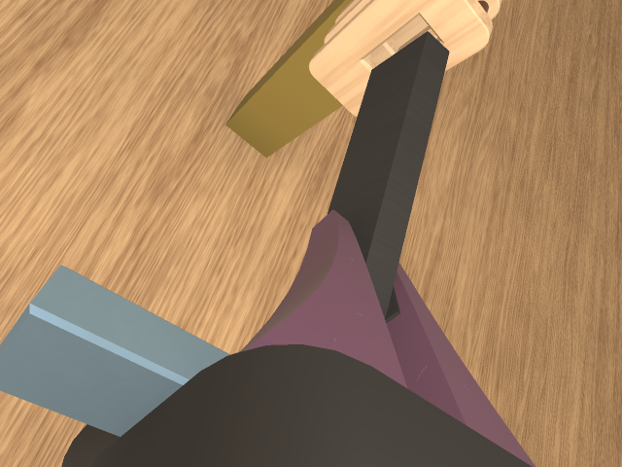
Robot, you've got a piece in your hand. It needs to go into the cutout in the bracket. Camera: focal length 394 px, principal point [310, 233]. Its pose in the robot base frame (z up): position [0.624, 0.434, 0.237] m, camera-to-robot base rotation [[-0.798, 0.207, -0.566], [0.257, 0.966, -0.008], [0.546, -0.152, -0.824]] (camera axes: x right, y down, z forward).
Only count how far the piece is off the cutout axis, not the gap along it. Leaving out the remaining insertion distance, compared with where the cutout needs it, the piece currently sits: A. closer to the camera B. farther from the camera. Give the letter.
A
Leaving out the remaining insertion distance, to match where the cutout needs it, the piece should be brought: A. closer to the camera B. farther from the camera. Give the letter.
B
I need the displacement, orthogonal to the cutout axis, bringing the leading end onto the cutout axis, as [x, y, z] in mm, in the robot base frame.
[2.2, -2.2, -2.5]
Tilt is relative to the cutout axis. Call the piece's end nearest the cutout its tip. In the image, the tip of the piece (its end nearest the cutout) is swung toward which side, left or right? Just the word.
left
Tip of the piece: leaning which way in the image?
Left
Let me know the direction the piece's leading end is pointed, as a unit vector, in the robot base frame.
[-0.58, -0.81, 0.06]
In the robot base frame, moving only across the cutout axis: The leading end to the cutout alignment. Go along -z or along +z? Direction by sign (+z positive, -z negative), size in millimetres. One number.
-2.5
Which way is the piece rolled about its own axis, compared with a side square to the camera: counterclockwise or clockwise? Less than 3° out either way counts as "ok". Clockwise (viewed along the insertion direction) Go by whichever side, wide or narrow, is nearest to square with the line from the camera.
clockwise
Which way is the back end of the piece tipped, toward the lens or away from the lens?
Away from the lens
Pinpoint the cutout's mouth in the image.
[398, 52]
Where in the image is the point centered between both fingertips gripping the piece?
[357, 244]
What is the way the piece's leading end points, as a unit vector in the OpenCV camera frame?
[0.29, -0.91, 0.29]
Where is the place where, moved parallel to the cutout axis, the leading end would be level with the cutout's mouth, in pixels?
[410, 55]
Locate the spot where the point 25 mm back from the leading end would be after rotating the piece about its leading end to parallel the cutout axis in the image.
[383, 115]
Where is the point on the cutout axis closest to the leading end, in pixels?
[396, 58]
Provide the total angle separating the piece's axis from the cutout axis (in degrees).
11°
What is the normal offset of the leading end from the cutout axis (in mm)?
4.0 mm
